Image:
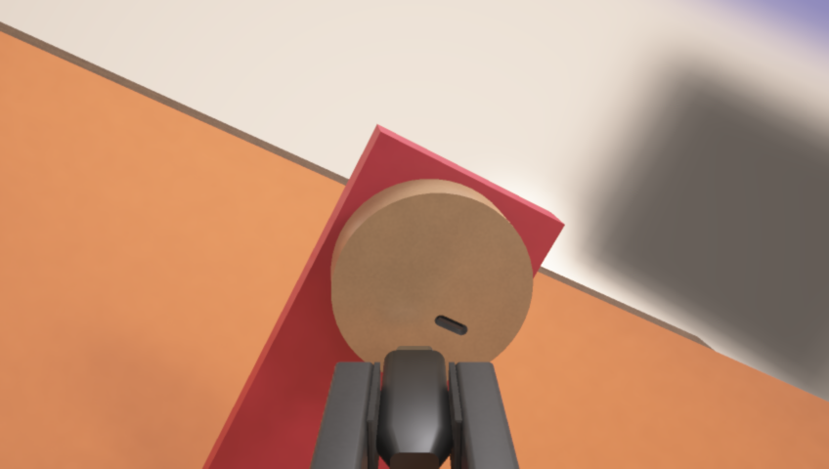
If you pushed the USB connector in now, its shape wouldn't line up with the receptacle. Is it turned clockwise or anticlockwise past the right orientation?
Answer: It's turned anticlockwise past it.
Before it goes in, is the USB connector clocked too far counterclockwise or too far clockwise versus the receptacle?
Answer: counterclockwise
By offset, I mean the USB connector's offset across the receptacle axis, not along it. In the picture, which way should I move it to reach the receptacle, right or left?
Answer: right
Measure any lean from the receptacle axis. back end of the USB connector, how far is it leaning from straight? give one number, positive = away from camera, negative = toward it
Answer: -5°
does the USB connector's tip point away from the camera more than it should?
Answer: yes
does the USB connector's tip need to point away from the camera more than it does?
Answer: no
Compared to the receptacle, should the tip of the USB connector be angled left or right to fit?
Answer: Left.
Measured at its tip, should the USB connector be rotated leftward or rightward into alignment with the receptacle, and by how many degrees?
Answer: Leftward, 6°
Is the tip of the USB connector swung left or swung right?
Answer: It's swung right.
